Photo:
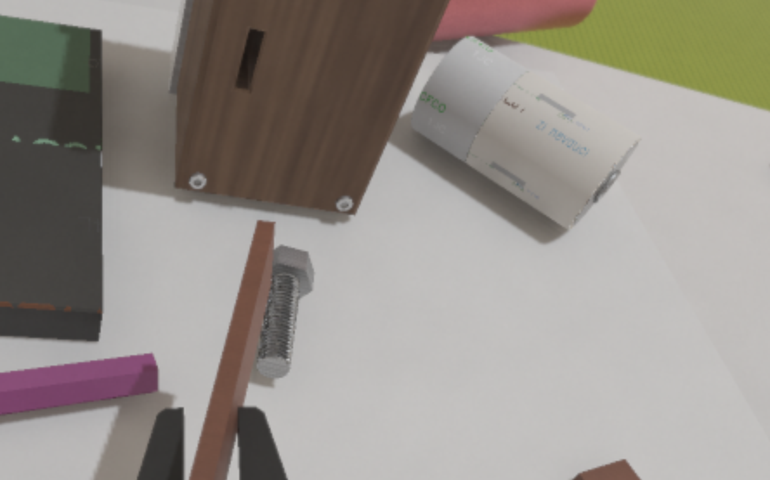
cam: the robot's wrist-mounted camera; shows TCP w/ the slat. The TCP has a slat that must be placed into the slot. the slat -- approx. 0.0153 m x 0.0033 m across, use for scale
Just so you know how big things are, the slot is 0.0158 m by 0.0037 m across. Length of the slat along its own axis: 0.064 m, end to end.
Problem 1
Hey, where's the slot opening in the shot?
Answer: x=249, y=61
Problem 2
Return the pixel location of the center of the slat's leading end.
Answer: x=264, y=252
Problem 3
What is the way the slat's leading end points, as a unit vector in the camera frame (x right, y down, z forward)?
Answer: [0.19, -0.73, 0.66]
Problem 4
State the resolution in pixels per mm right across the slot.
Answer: 4.2
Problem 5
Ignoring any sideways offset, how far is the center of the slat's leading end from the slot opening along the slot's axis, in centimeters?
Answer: 6.56 cm
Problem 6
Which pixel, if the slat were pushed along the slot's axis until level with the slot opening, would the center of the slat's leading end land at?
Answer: x=249, y=61
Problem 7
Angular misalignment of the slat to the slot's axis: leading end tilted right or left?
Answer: right
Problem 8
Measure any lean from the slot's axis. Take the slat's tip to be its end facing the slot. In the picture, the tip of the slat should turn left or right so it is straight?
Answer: left
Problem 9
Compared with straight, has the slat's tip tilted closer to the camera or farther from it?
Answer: Farther from the camera.
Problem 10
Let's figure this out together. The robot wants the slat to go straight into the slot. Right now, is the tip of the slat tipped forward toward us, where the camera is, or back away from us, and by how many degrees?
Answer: Back away from us, 4.7 degrees.
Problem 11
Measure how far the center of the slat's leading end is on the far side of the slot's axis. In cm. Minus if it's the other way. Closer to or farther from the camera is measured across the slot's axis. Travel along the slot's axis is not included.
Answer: -0.01
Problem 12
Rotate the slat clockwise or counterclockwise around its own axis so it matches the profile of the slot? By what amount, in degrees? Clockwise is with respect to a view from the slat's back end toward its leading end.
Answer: 11.7° clockwise
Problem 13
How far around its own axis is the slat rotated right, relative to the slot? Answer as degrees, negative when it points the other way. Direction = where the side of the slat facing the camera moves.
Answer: -11.7
